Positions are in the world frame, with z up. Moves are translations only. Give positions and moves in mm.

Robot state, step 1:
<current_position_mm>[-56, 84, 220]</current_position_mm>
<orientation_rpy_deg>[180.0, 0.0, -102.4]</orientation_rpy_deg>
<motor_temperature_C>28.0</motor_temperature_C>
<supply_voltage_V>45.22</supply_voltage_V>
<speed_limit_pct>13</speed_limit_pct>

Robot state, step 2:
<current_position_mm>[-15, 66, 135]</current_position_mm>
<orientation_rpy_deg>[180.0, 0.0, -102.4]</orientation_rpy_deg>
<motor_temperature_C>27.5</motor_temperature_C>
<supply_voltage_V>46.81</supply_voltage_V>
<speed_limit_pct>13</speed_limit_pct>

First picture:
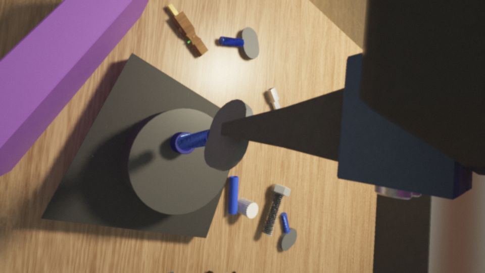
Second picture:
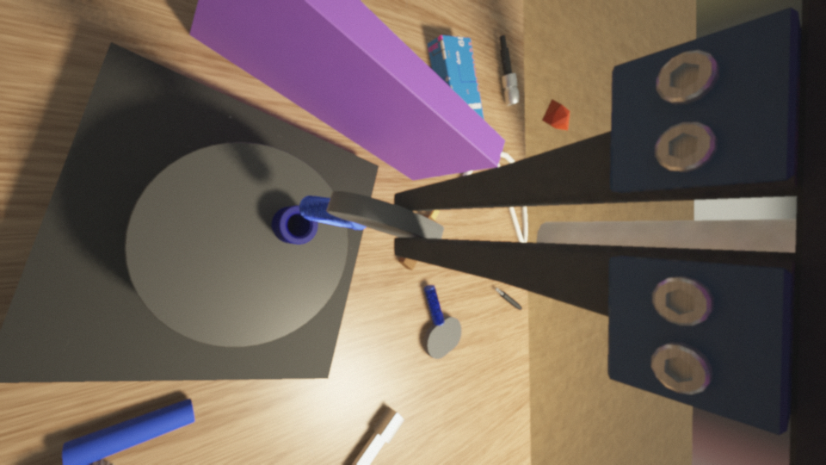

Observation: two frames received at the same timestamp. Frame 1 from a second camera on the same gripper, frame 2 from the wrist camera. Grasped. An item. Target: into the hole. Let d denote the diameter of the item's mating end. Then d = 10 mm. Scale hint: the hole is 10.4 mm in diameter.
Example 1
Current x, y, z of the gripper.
[-15, 66, 135]
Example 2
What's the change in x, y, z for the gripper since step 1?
[41, -18, -85]
